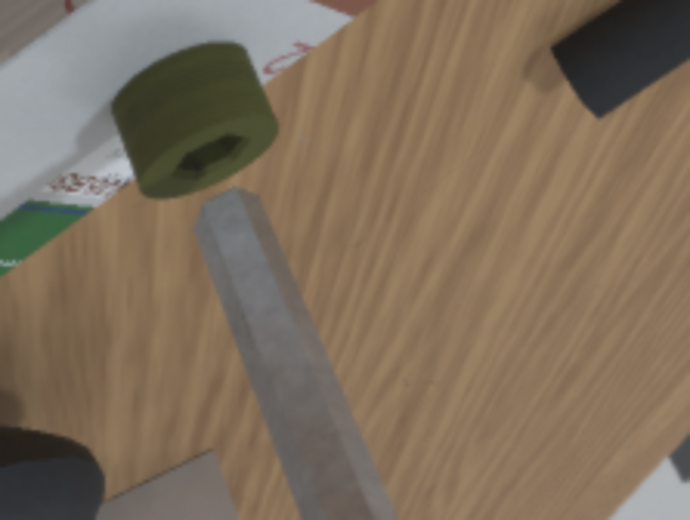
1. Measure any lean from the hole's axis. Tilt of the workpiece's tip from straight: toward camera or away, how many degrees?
Away, 18°
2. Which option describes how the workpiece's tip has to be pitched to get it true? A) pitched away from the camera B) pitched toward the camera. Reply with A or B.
B
